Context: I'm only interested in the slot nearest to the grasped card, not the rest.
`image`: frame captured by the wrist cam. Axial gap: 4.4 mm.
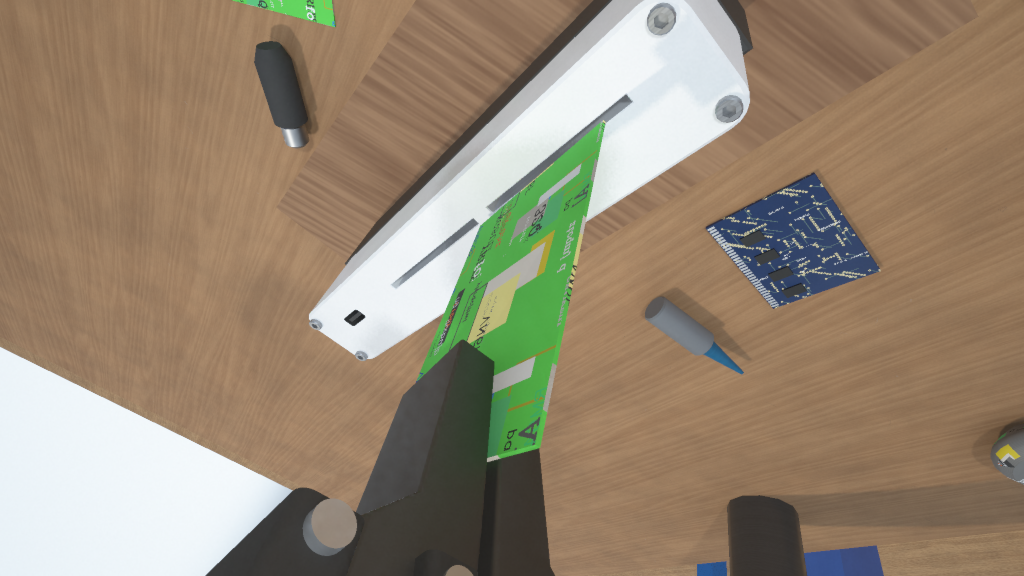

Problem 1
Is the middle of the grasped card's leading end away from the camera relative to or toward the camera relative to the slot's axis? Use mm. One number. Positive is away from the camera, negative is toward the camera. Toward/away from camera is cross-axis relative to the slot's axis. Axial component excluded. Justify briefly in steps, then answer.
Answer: Tip at (534, 180), slot at (550, 161)
Gap along the axis ≈ 4.4 mm
Pushed straight in, it lands at (538, 172)
Its miss has a component of 14.7 px away from the camera
Scale that way ≈ 2.99 px/mm
Offset = 14.7 / 2.99 = 4.9 mm
So: 4.9
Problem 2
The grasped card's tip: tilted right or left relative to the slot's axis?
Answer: left
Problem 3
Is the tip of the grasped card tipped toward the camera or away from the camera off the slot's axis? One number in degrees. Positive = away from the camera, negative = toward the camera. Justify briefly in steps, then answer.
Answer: If it were straight, the grasped card would be seen about 35° from end-on
It's seen about 38° from end-on
Its rear end leans 38 - 35 = 3° away from the camera, so its tip points toward the camera
So: -3
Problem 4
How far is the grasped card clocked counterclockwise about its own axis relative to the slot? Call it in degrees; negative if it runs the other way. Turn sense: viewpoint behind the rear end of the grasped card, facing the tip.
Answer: 3
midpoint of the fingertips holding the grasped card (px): (467, 394)
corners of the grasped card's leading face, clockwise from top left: (482, 223), (599, 123), (601, 125), (484, 224)
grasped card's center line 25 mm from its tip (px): (515, 239)
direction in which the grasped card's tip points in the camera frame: [0.23, -0.74, 0.64]
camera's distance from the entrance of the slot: 14.4 cm
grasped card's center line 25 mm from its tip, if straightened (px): (512, 233)
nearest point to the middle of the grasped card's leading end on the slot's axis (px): (547, 169)
